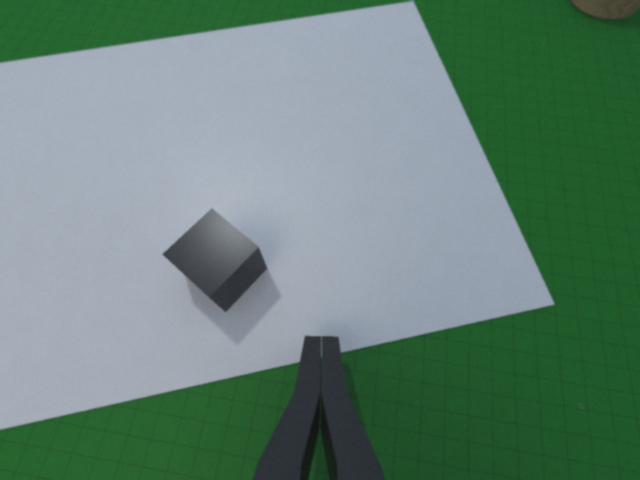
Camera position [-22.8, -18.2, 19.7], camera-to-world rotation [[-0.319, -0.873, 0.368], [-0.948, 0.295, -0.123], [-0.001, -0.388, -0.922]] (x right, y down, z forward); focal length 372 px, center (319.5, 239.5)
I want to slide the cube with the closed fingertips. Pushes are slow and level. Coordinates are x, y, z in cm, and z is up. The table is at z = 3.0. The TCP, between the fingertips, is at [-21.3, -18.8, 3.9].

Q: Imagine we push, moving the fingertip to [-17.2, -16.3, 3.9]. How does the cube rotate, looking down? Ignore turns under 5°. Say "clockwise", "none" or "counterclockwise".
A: none

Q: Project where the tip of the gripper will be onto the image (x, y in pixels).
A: [238, 279]

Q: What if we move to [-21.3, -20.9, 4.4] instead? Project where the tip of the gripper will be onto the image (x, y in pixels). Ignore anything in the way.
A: [373, 333]

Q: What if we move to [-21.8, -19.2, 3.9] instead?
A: [334, 361]
